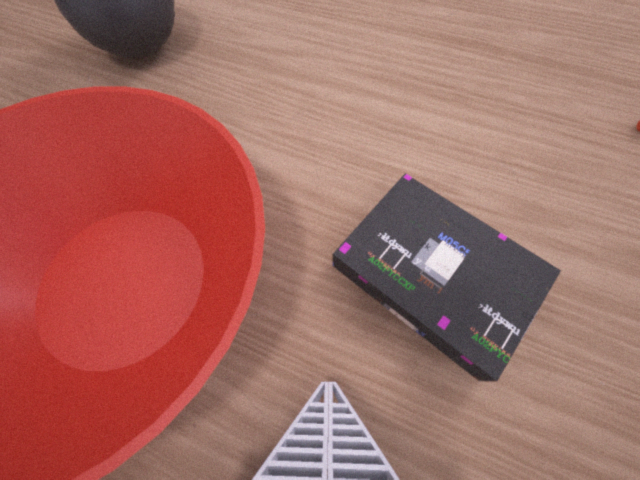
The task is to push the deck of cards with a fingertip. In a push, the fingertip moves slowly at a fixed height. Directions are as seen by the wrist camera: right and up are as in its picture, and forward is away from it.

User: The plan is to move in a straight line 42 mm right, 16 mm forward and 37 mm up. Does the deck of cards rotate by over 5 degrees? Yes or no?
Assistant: No

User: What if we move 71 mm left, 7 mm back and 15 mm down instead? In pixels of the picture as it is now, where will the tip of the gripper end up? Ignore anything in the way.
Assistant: (152, 430)

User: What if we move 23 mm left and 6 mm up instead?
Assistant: (275, 370)
